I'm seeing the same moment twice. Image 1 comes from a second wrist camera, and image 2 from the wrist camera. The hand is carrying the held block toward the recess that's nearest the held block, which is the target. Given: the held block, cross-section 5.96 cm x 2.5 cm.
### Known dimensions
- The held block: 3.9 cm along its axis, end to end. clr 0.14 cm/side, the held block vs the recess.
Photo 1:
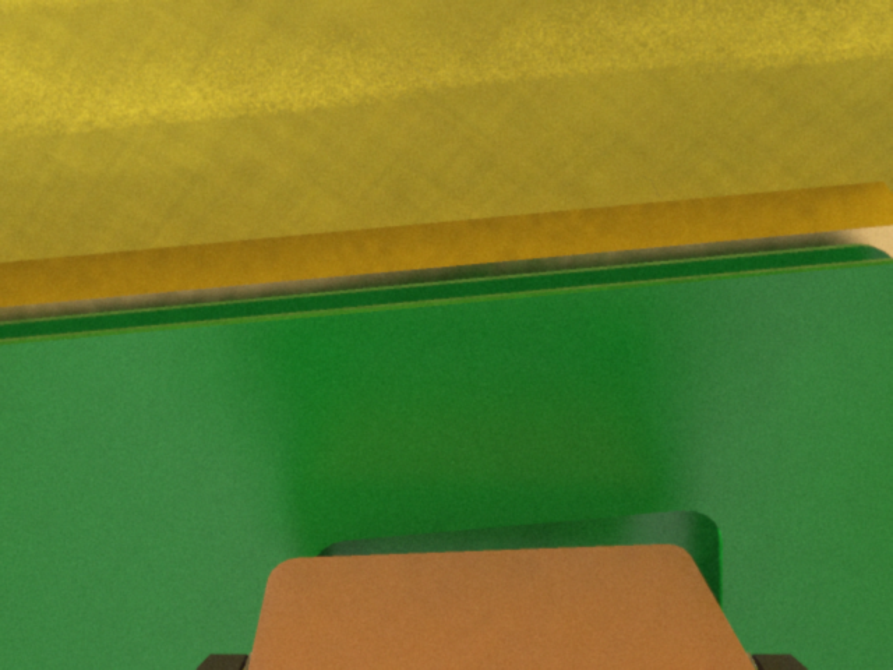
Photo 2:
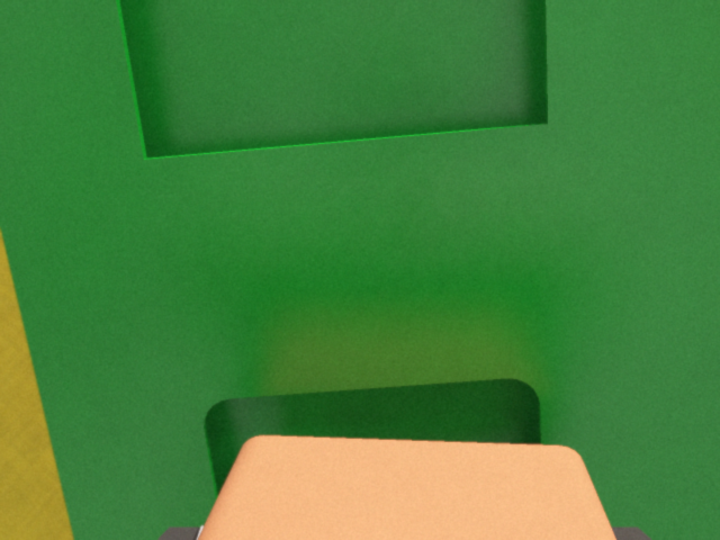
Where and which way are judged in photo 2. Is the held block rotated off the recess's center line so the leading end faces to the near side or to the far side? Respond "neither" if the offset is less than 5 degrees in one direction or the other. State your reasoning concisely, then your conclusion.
If it were straight, the held block would be seen about 34° from end-on
It's seen about 32° from end-on
Its back end leans 34 - 32 = 2° to the near side, so its leading end points to the far side
Answer: neither
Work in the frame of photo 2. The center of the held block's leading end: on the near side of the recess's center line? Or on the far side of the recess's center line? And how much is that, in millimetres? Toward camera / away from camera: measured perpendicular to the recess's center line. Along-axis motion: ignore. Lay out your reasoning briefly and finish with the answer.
Photo 2: leading end at x=408, y=503, recess at x=374, y=456
Photo 1: leading end at x=483, y=624, recess at x=519, y=605
Let g be the gap along the axis, d the offset away from photo 2's camera, and s the offset to the right in photo 2
s ≈ 6.1 mm
In photo 2 it looks 7.9 mm out along the axis: 0.51 g + 0.86 d - 0.04 s = 7.9
In photo 1 it looks 1.8 mm out along the axis: 0.56 g - 0.82 d - 0.1 s = 1.8
Solving: g = 9.7 mm, d = 3.7 mm
Answer: 3.7 mm to the far side
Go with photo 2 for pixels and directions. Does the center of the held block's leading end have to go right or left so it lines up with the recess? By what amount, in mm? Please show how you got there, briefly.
Leading end at x=408, y=503, recess at x=374, y=456
Gap along the axis ≈ 9.8 mm
Pushed straight in, it lands at x=406, y=473
Its miss has a component of 32.3 px right
Scale that way ≈ 5.3 px/mm
Offset = 32.3 / 5.3 = 6.1 mm
Answer: 6.1 mm left
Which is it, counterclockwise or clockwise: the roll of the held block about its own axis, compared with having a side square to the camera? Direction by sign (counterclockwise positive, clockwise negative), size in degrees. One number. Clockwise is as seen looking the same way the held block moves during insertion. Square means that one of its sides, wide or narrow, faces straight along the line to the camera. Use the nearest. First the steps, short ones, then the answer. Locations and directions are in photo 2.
Across its leading end, its midline runs from x=245, y=496 to x=576, y=509
Square to the camera, that would run from x=245, y=495 to x=576, y=511
So it's rolled about 0°
Answer: 0
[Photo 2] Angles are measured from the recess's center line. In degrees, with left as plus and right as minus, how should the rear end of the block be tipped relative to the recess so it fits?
-3°
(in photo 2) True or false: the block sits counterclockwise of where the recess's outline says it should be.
False.
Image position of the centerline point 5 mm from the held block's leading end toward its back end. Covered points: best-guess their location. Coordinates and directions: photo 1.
x=486, y=647
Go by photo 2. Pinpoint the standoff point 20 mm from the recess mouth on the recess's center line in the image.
x=372, y=520
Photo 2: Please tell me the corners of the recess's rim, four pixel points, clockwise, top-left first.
x=199, y=400, x=539, y=376, x=542, y=509, x=220, y=530
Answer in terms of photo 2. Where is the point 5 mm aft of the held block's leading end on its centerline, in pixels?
x=408, y=519
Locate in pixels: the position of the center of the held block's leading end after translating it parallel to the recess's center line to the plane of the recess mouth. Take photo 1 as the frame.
x=479, y=586
